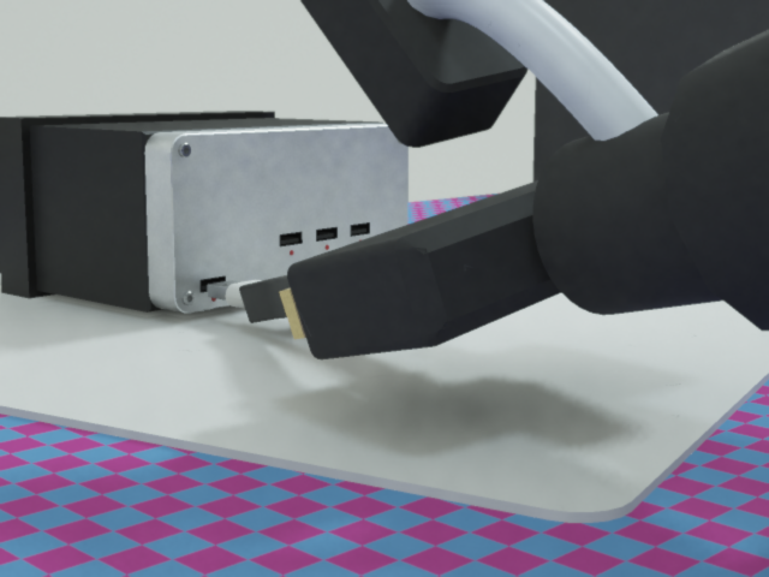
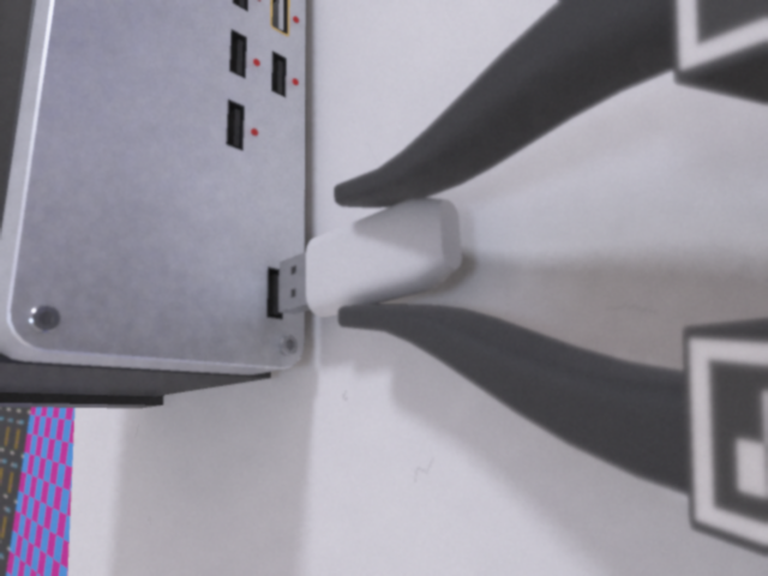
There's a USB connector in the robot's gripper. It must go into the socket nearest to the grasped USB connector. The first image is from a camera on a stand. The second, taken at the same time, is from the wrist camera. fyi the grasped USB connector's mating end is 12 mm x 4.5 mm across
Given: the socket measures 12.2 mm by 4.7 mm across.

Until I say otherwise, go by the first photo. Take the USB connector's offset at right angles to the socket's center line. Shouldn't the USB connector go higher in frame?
Yes

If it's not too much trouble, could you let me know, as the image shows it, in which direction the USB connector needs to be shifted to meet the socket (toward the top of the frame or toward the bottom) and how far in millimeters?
Toward the top of the frame, 1 mm

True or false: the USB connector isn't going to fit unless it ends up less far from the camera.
True

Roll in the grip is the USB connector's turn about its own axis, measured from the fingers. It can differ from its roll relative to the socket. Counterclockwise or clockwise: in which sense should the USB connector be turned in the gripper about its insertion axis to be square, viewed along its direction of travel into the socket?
Counterclockwise

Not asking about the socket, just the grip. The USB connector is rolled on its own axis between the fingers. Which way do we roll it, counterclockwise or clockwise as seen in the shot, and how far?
Counterclockwise, 11°
